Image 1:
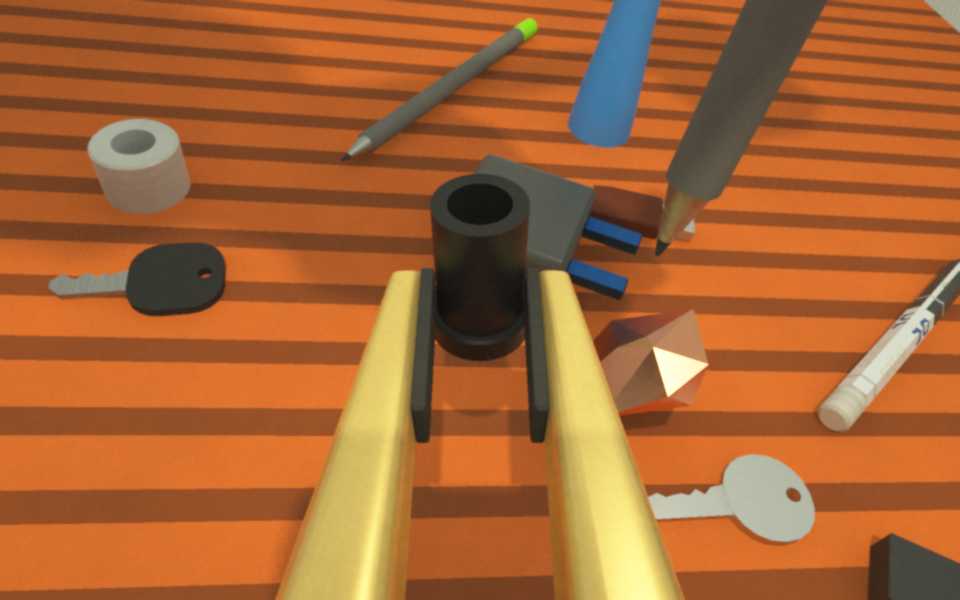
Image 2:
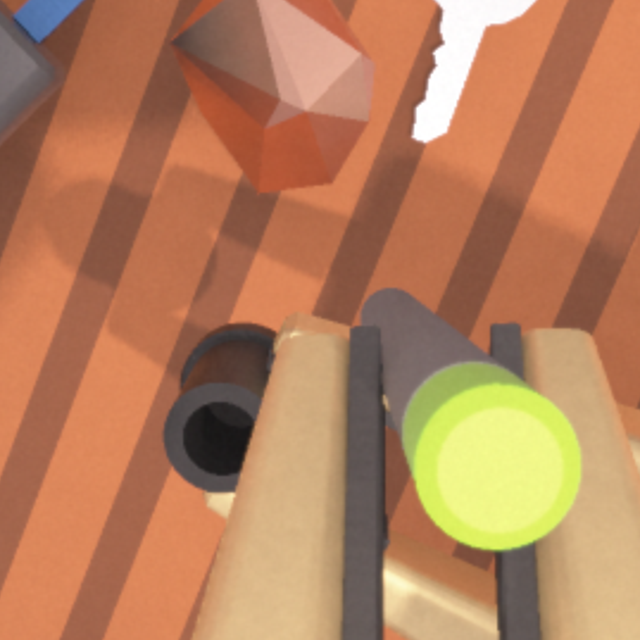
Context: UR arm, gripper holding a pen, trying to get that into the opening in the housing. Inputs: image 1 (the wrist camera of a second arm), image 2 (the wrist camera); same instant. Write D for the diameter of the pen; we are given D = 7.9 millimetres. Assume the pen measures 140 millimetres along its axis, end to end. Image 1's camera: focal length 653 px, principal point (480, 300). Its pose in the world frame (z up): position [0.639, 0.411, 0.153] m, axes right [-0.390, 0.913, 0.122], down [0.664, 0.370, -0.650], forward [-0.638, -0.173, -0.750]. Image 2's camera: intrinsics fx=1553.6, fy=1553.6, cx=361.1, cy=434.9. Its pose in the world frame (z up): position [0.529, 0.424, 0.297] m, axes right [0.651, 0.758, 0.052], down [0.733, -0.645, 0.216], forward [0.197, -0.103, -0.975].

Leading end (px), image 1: (657, 254)
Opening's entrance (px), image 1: (480, 203)
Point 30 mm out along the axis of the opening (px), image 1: (480, 21)
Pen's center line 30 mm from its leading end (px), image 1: (751, 67)
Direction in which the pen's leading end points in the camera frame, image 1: [-0.19, 0.69, 0.70]
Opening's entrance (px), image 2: (221, 439)
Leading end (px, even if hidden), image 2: (387, 313)
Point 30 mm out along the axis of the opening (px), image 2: (190, 514)
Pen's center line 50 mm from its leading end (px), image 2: (405, 338)
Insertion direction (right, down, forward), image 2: [0.04, -0.30, 0.95]
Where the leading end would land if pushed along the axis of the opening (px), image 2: (387, 312)
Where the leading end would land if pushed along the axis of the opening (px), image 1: (656, 255)
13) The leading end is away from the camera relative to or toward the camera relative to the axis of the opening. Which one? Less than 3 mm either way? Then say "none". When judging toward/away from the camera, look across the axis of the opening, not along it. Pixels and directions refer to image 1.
Toward
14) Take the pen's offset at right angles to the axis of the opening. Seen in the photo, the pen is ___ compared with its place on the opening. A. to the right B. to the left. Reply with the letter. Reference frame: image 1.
A
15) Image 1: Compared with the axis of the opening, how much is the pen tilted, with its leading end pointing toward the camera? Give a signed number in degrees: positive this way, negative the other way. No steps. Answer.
3
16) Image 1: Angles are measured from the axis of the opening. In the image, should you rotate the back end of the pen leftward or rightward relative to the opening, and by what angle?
Leftward, 10°
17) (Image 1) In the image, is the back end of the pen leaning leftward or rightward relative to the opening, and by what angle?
Rightward, 10°
